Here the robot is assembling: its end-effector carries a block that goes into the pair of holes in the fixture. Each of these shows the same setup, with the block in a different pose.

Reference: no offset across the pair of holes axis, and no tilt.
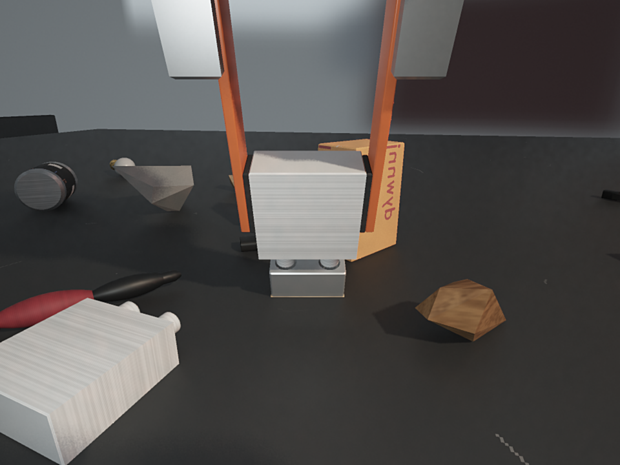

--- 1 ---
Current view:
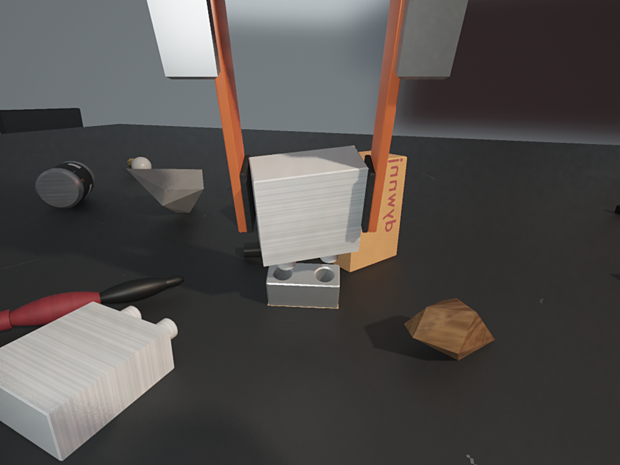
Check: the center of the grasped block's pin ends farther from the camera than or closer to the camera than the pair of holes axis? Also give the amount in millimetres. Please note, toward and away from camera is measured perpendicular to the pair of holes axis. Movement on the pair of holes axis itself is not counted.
Farther, 0.1 mm
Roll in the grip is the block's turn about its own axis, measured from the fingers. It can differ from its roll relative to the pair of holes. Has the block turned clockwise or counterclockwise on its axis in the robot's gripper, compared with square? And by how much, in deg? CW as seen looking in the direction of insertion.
Counterclockwise, 12°
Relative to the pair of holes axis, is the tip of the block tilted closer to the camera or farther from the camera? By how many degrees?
Farther, 1°
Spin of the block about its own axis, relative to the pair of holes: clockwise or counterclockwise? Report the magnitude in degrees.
Counterclockwise, 16°
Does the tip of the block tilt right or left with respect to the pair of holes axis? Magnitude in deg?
0°
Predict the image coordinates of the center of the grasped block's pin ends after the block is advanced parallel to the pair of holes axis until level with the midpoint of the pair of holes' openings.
(308, 273)
